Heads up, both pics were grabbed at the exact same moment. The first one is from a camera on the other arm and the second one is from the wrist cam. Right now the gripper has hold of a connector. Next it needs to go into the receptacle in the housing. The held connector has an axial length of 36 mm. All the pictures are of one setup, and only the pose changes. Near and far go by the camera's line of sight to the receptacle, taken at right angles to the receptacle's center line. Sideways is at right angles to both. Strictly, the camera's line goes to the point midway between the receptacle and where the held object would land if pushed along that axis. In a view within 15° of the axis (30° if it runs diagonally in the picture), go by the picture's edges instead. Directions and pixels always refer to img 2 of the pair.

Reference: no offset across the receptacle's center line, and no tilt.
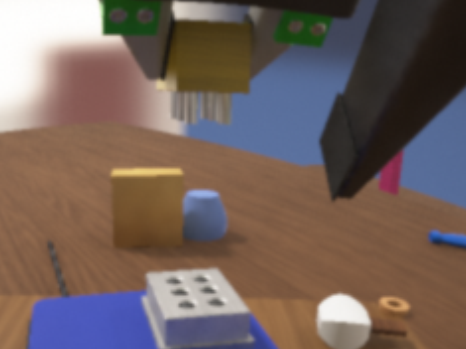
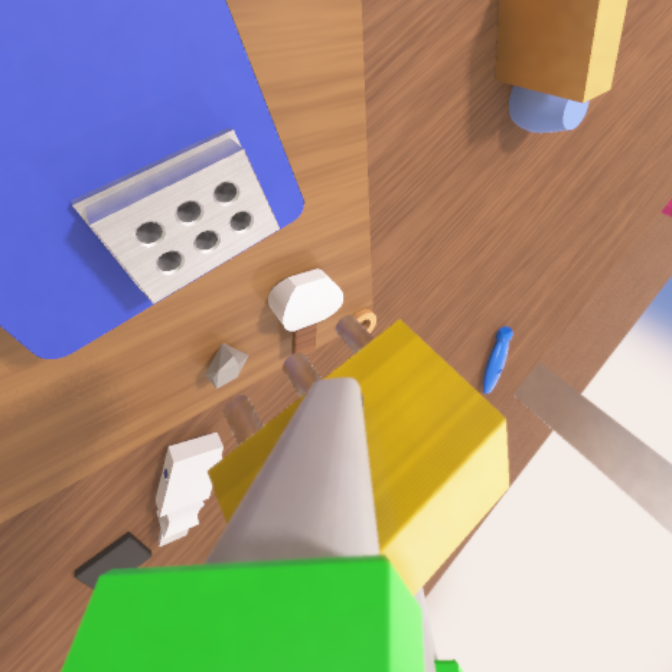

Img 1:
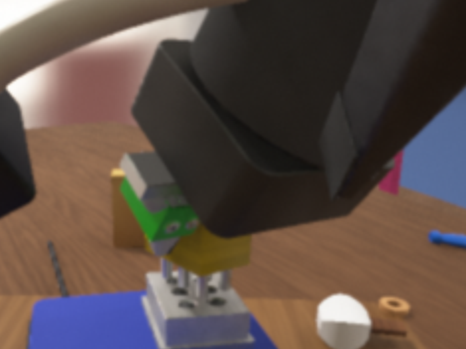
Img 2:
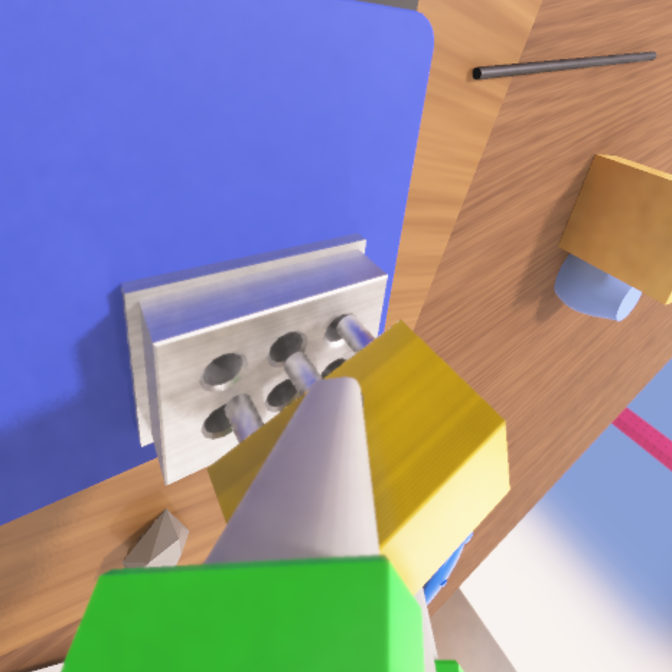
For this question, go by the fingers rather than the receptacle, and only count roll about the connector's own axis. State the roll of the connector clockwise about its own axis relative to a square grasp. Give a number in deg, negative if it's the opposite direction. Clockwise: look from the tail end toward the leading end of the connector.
0
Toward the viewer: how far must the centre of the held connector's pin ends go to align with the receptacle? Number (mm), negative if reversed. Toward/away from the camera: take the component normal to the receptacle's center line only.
2.1

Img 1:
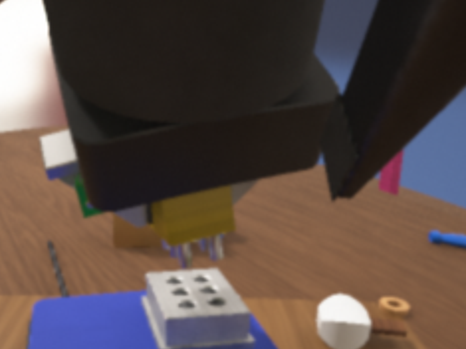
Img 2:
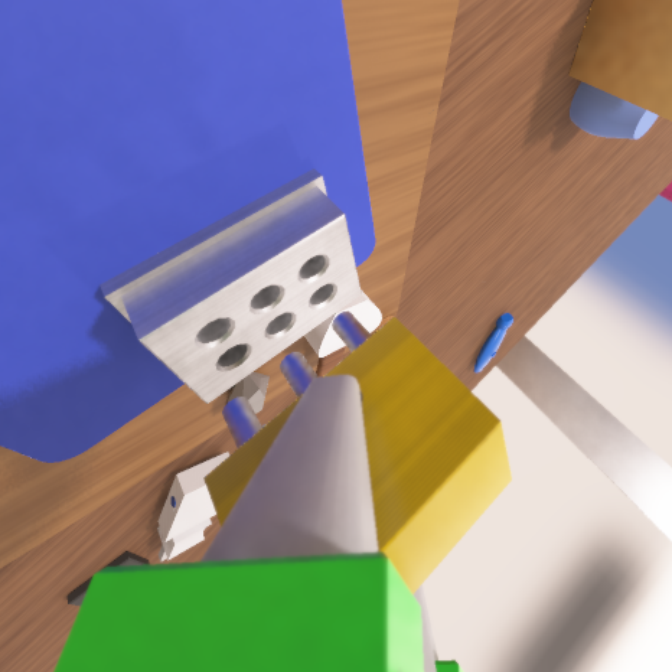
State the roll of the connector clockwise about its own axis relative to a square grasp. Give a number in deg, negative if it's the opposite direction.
-5
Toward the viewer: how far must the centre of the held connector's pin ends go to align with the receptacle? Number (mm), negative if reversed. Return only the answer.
-2.4

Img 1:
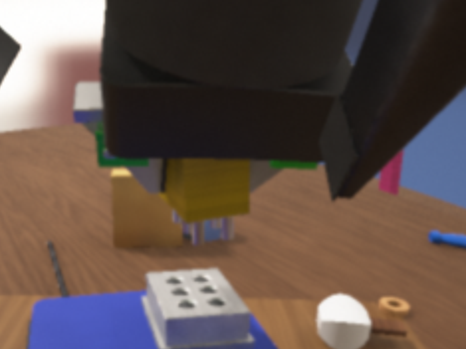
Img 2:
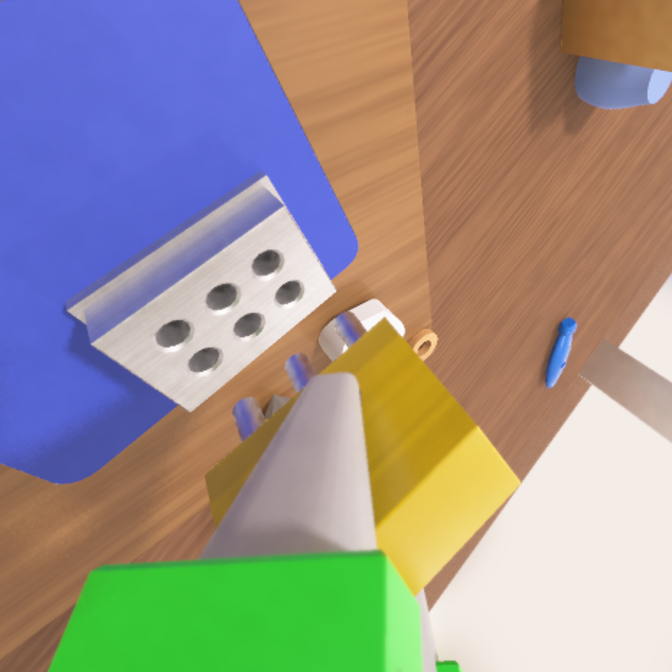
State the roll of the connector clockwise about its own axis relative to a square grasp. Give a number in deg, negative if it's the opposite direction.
-13
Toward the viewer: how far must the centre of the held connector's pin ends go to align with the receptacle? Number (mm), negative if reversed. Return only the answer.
3.2

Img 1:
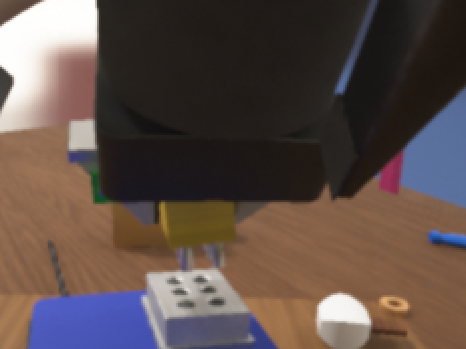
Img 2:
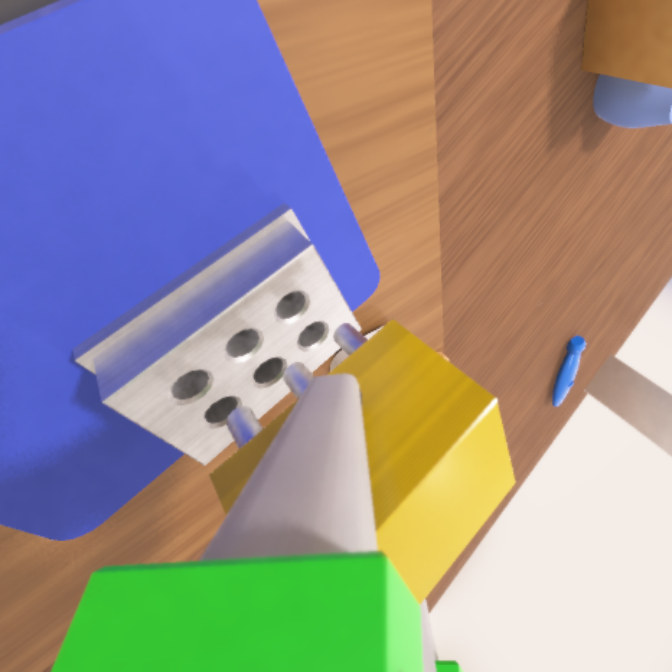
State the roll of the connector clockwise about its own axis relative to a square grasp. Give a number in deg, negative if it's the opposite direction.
0
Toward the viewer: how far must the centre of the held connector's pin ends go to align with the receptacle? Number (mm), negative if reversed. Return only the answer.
2.1

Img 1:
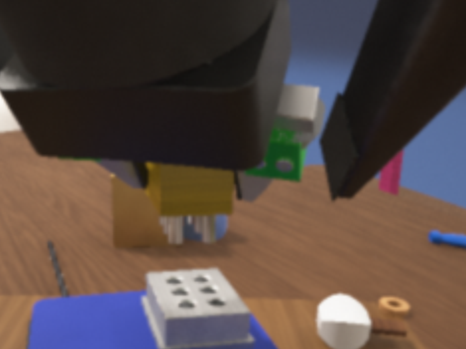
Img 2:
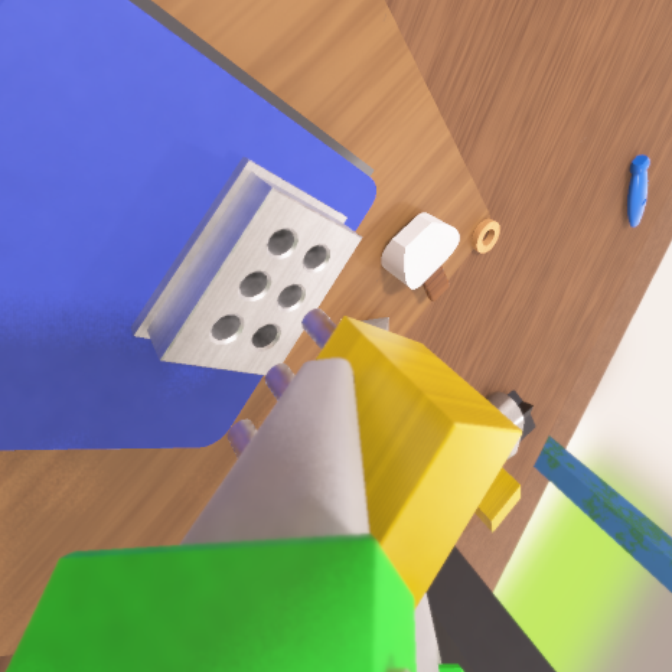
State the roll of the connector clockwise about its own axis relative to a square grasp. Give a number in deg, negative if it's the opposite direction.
-30
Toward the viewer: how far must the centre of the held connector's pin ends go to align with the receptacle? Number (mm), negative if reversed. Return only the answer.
-2.9
